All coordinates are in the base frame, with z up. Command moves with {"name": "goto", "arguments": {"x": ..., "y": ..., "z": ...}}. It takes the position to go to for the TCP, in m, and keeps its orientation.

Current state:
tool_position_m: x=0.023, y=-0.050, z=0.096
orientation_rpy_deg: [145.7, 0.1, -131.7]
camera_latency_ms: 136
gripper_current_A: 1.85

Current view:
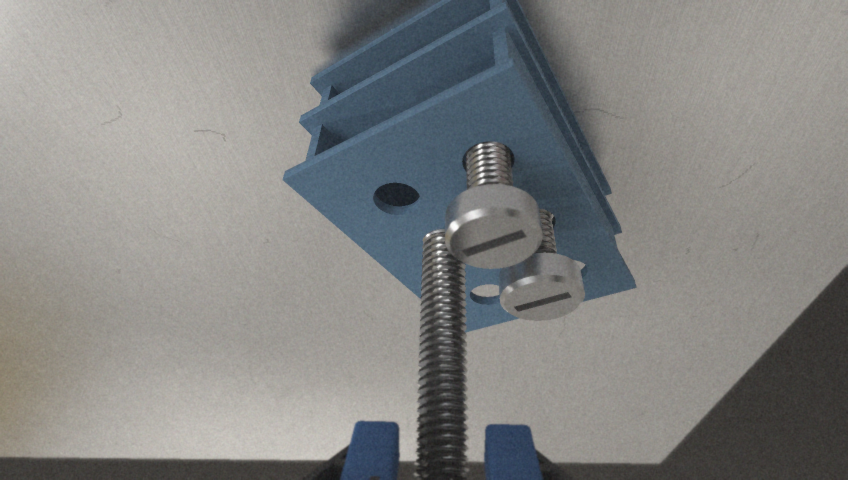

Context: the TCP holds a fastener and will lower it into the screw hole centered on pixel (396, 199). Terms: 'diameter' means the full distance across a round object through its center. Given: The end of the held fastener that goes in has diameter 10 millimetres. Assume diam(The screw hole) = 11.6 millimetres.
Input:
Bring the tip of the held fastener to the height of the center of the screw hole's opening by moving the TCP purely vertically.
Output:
{"name": "goto", "arguments": {"x": 0.023, "y": -0.050, "z": 0.084}}
